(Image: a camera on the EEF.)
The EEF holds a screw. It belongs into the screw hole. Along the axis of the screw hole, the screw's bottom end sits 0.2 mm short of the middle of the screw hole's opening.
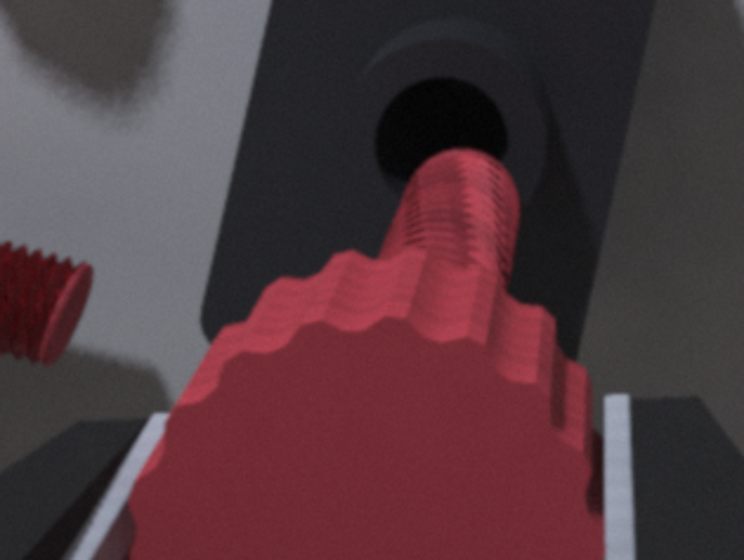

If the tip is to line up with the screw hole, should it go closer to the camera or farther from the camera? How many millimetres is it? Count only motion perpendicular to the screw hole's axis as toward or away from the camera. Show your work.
Tip at x=461, y=206, screw hole at x=441, y=143
Gap along the axis ≈ 0.2 mm
Pushed straight in, it lands at x=462, y=205
Its miss has a component of 52.8 px farther from the camera
Scale that way ≈ 10.01 px/mm
Offset = 52.8 / 10.01 = 5.3 mm
Final answer: 5.3 mm closer
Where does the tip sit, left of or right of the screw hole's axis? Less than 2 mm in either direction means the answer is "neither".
right
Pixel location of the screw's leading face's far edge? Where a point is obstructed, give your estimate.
x=444, y=260
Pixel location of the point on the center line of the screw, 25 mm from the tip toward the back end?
x=428, y=328
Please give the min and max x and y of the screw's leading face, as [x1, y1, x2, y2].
[404, 148, 518, 263]
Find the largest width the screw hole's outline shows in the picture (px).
135
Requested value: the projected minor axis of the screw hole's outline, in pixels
132
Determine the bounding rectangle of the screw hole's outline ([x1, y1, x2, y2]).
[374, 76, 508, 211]
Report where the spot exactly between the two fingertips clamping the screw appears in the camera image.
x=394, y=455
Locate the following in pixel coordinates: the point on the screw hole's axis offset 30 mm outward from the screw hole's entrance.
x=392, y=278
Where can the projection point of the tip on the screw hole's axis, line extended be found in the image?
x=441, y=144
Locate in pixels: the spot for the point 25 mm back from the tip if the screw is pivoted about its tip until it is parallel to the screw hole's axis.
x=428, y=328
